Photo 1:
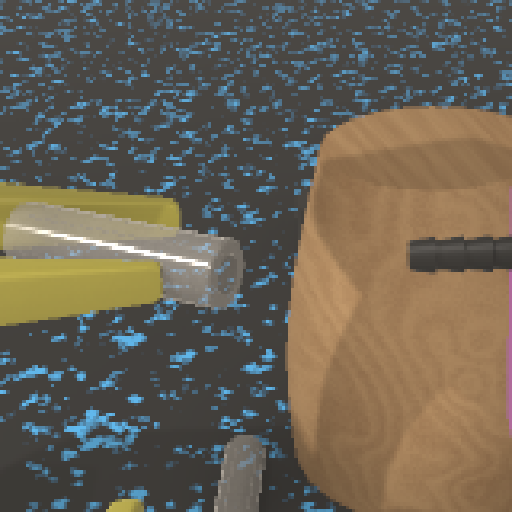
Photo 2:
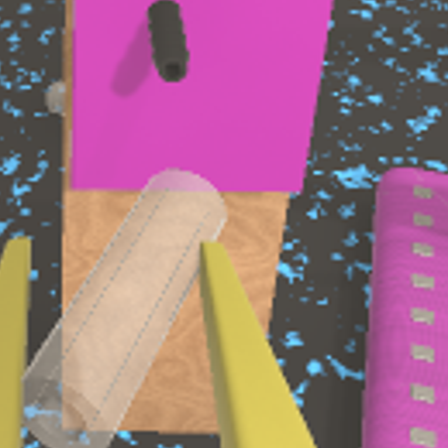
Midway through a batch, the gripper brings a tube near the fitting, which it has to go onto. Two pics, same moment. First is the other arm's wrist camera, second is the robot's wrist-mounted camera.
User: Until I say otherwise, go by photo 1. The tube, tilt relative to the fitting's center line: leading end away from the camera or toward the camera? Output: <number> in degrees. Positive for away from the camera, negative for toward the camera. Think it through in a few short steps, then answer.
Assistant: If it were straight, the tube would be seen about 96° from end-on
It's seen about 118° from end-on
Its tail end leans 118 - 96 = 22° away from the camera, so its leading end points toward the camera
Final answer: -22
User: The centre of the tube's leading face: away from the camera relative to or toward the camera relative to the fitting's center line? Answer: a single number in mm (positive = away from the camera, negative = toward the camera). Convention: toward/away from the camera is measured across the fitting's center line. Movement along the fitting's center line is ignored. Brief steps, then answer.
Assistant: Photo 1: leading end at [227, 274], fitting at [408, 255]
Photo 2: leading end at [186, 203], fitting at [172, 70]
Let g be the gap along the axis, d the offset away from photo 1's camera, and s the offset downward in photo 1
s ≈ 2.0 mm
In photo 1 it looks 27.3 mm out along the axis: 1.0 g + 0.03 d = 27.3
In photo 2 it looks -0.8 mm across the axis (right is positive): -0.96 d + 0.28 s = -0.8
Solving: g = 27.3 mm, d = 1.4 mm
Final answer: 1.4
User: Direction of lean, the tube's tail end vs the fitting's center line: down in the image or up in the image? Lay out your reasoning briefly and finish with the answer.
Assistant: Leading end at [227, 274]
30 mm back along its center line: [61, 241]
If it were straight, that would be at [25, 280]
The difference has a component of 38.7 px up in the image
At about 6.5 px/mm, that's 38.7 / 6.5 = 6.0 mm
Its tail end leans asin(6.0 / 30) = 12° that way, so its leading end points down in the image
Final answer: Up
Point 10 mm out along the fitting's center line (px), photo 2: [178, 109]
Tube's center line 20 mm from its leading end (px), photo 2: [125, 306]
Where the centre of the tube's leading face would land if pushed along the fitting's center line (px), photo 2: [169, 83]
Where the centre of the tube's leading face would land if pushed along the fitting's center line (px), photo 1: [408, 269]
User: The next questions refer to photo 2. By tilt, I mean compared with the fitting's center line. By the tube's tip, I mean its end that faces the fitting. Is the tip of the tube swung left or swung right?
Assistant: It's swung right.
